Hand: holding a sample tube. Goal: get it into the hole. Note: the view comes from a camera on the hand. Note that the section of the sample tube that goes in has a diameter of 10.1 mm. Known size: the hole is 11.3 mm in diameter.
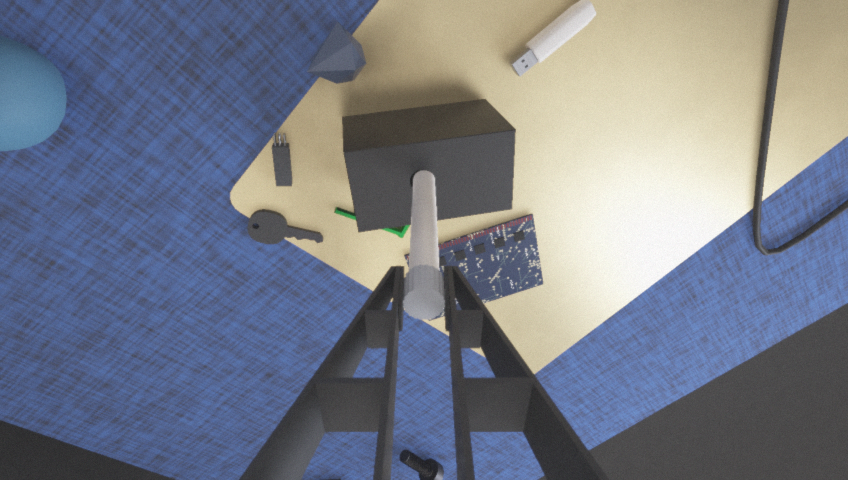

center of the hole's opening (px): x=421, y=180
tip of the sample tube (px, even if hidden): x=424, y=179
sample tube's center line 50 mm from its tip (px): x=424, y=237
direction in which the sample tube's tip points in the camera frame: [0.00, -0.54, 0.84]
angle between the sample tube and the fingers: 0 degrees
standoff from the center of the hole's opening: 6.2 mm
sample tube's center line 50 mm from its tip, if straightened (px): x=446, y=237

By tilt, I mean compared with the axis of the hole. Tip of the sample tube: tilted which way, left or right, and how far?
9° to the right

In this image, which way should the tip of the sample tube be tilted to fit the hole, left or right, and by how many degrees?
Left, 9 degrees

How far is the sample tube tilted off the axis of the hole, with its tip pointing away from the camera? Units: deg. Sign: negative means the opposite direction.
4

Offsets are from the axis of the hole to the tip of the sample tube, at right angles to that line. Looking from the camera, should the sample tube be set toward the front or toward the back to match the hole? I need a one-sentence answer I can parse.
It should be set toward the back.

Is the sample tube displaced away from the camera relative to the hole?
No

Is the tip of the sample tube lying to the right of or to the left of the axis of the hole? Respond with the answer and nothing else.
right
